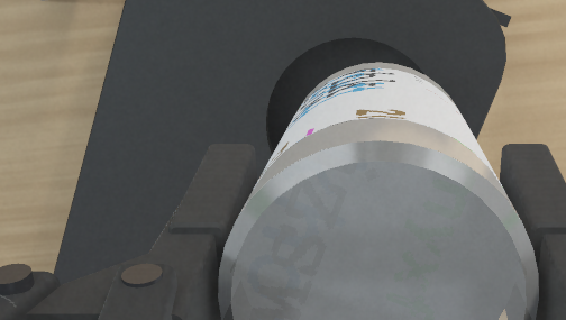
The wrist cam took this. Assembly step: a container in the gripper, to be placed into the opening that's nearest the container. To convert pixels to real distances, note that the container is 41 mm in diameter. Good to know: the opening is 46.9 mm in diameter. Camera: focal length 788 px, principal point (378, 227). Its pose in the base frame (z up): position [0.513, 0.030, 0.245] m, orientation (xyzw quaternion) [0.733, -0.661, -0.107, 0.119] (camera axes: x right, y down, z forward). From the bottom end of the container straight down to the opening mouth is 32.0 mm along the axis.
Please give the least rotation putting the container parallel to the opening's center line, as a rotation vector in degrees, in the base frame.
[0, 0, 0]
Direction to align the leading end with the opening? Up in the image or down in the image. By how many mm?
1 mm down
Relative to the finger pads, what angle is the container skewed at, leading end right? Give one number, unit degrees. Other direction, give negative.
0
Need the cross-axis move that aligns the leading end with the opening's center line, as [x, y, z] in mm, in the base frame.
[-1.3, 6.4, 0.0]
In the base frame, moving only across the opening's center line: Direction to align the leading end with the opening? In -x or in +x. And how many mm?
1 mm -x
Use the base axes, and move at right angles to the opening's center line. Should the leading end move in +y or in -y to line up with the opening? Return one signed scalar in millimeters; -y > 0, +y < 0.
-6
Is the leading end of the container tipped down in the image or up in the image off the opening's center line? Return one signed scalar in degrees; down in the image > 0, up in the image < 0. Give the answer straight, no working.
0
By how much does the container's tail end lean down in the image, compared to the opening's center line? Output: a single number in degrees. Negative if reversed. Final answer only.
0
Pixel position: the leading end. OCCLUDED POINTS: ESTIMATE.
(378, 152)
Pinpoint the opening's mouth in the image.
(353, 127)
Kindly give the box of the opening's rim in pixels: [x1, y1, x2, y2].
[266, 38, 441, 211]
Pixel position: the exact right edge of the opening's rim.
(441, 127)
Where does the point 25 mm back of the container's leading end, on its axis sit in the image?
(378, 180)
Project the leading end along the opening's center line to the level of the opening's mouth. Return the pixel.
(378, 125)
